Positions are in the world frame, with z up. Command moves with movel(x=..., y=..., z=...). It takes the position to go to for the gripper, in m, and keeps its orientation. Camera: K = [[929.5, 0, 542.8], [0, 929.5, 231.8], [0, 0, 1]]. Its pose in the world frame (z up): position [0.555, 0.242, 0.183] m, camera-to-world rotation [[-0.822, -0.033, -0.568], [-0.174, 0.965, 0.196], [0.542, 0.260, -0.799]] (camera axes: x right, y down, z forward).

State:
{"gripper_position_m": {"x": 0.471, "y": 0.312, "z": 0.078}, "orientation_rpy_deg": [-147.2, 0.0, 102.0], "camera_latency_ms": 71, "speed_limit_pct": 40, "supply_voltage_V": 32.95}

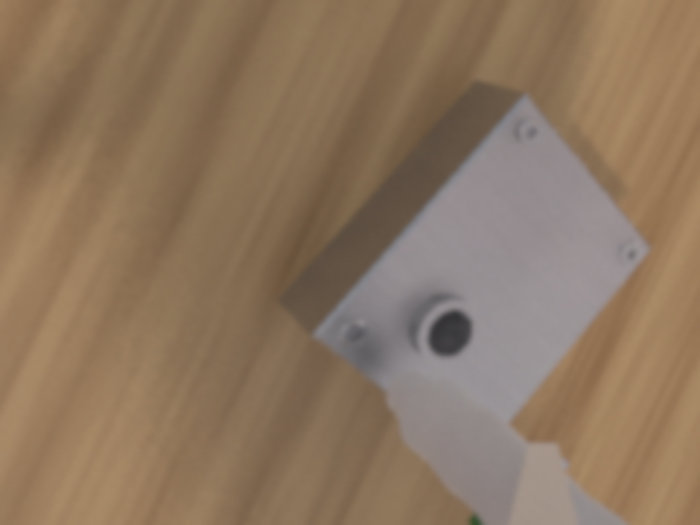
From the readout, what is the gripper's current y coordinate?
0.312 m

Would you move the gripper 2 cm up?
movel(x=0.471, y=0.312, z=0.098)
